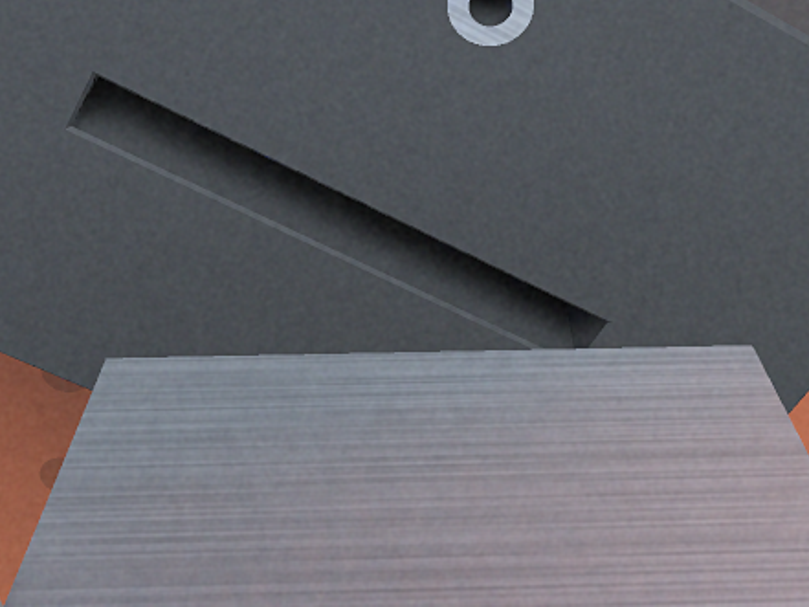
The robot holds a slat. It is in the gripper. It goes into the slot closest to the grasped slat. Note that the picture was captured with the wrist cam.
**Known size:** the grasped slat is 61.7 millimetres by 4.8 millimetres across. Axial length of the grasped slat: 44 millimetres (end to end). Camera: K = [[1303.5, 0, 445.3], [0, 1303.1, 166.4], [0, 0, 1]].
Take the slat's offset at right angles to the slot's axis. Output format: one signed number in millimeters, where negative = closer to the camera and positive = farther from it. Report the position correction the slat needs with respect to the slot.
-2
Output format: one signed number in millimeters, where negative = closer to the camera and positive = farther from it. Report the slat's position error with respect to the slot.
2
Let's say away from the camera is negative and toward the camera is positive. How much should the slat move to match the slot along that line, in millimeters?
+2 mm
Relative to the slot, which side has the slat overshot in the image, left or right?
Right
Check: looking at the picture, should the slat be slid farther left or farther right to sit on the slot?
Farther left
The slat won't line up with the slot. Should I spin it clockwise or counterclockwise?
Spin it 30° clockwise.
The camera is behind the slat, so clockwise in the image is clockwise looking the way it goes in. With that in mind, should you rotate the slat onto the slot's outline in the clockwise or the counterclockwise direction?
Rotate it in the clockwise direction.
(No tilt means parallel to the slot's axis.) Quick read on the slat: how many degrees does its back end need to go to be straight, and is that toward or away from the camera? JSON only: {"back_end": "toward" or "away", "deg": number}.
{"back_end": "away", "deg": 7}
